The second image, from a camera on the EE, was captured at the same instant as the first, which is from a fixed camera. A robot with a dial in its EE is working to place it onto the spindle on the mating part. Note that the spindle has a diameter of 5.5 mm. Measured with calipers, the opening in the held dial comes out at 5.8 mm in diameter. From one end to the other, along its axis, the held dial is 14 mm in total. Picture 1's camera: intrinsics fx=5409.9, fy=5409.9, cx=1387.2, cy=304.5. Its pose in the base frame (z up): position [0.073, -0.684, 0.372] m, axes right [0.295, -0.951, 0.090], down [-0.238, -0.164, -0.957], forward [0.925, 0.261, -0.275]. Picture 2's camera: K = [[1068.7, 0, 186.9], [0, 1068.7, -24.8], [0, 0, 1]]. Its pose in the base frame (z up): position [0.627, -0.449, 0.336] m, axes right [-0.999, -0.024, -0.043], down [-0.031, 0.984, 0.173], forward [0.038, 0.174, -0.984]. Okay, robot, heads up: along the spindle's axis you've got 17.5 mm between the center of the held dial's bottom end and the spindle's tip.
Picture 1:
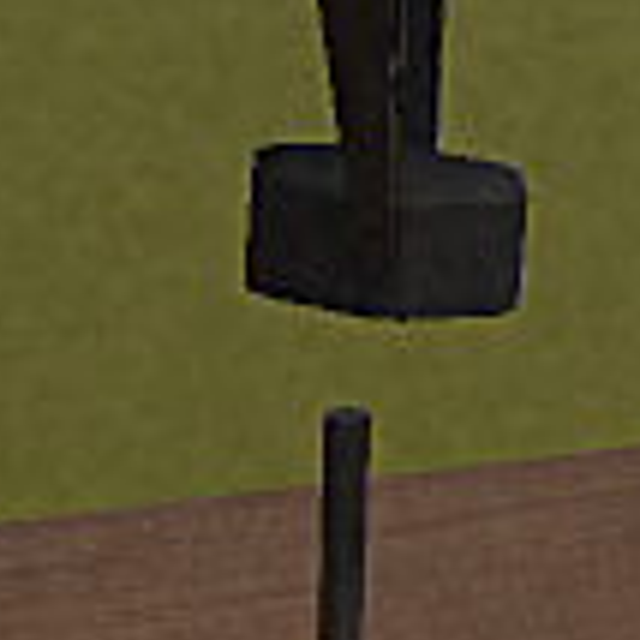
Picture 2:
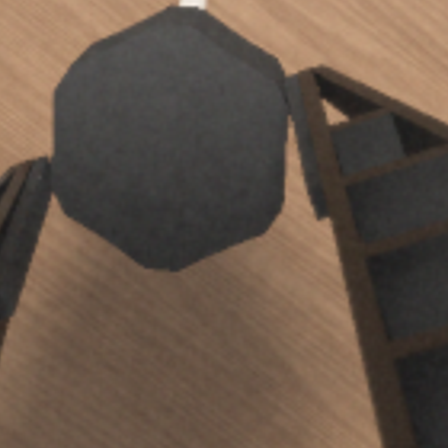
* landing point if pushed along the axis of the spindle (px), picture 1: (374,426)
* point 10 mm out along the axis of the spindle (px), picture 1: (350,335)
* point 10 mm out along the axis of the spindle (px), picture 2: (167,134)
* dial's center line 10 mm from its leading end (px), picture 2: (171,141)
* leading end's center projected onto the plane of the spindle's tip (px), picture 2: (185,87)
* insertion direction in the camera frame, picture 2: [0.04, -0.17, 0.98]
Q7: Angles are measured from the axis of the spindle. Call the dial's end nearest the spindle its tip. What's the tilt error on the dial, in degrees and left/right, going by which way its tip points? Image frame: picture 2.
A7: 4° right
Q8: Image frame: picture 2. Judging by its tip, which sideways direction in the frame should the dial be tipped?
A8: Left
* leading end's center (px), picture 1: (380,286)
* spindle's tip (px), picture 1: (347,414)
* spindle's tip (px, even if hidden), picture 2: (171,115)
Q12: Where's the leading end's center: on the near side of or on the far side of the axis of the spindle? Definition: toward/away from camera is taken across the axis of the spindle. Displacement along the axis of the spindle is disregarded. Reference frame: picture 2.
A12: near side
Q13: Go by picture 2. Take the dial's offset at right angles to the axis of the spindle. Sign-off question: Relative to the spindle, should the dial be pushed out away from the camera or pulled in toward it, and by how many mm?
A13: Out away from the camera, 5 mm
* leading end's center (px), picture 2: (180,120)
